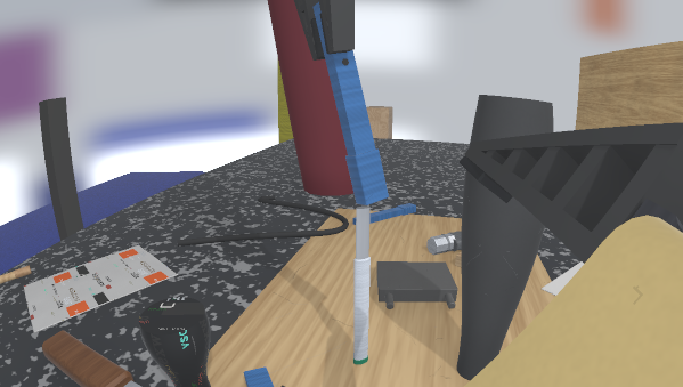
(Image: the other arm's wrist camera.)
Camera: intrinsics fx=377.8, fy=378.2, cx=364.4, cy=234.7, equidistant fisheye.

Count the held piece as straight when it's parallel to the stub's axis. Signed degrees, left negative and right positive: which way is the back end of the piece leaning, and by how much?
-14°
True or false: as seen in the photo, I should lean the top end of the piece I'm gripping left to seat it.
False
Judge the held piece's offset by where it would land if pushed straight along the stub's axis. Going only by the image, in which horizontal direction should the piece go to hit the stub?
Leftward
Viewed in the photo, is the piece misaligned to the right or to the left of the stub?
Right
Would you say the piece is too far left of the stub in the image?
No
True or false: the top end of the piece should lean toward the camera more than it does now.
True
